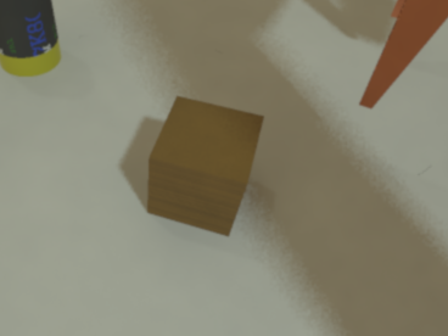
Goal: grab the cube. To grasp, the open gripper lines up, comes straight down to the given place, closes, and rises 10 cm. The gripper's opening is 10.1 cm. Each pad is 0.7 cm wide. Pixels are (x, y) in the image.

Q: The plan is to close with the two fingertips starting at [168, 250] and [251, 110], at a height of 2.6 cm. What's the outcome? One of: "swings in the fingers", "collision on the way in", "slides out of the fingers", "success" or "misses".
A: success
